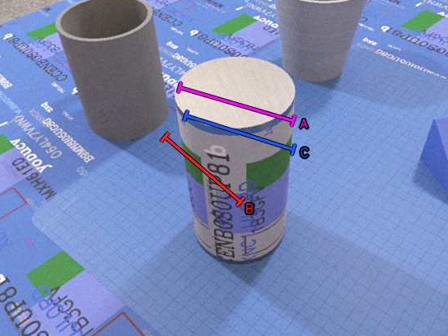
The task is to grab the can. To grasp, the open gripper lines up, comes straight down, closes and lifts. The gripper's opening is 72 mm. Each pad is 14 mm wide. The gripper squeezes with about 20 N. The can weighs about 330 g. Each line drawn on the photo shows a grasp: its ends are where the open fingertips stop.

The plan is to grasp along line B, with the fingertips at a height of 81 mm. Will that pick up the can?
No.
